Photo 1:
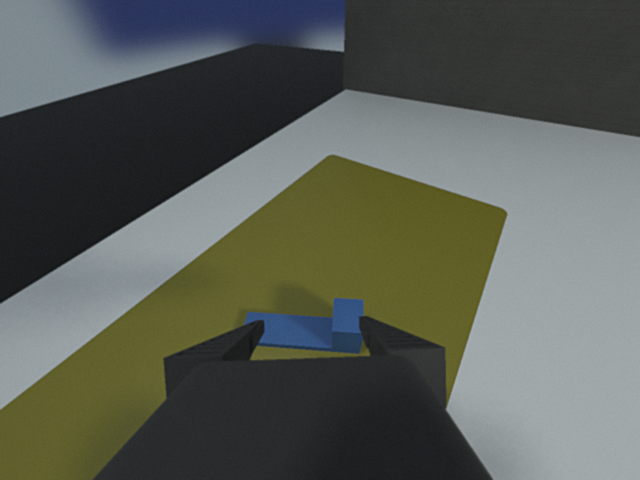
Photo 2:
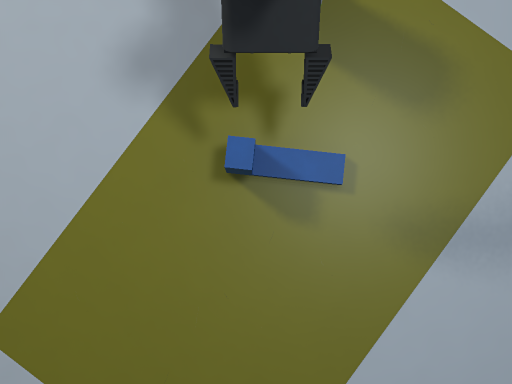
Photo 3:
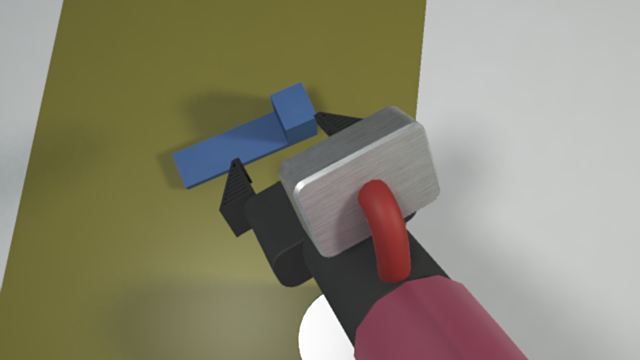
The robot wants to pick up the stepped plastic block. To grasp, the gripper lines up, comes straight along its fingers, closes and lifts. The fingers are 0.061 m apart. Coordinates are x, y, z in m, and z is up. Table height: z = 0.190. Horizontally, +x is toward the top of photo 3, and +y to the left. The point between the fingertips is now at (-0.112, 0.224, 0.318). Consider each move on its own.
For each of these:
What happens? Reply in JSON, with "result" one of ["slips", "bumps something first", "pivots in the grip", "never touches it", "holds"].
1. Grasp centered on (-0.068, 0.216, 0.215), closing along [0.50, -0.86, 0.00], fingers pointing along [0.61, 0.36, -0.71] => {"result": "holds"}
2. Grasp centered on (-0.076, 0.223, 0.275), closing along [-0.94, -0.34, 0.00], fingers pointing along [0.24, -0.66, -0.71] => {"result": "never touches it"}
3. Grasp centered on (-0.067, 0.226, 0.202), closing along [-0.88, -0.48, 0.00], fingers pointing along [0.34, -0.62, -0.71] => {"result": "holds"}
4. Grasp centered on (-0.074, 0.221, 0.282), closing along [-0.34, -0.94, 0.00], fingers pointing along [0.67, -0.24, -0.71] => {"result": "never touches it"}
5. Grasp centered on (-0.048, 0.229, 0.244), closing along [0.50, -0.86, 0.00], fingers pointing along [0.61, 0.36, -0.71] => {"result": "holds"}
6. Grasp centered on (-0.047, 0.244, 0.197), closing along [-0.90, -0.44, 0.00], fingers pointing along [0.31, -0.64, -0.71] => {"result": "bumps something first"}
